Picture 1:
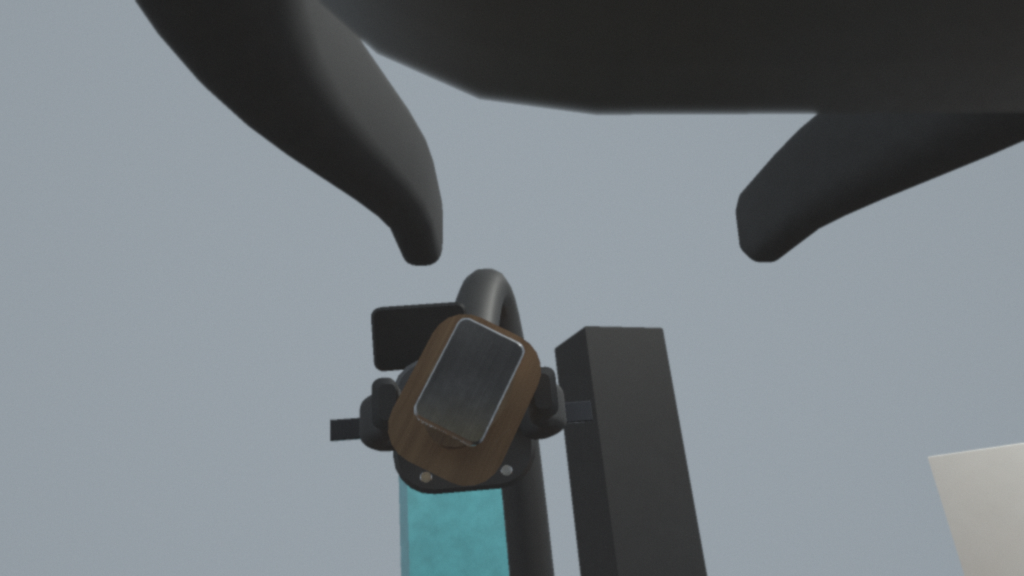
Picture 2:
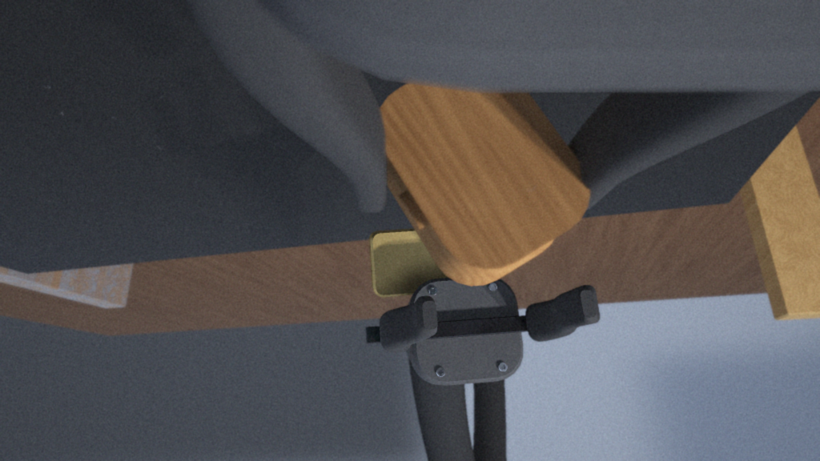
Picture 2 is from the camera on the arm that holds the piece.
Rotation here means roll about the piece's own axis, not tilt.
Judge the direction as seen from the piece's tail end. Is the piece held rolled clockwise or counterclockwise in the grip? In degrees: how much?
Counterclockwise, 30.1 deg

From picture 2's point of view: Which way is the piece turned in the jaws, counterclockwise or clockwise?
Counterclockwise
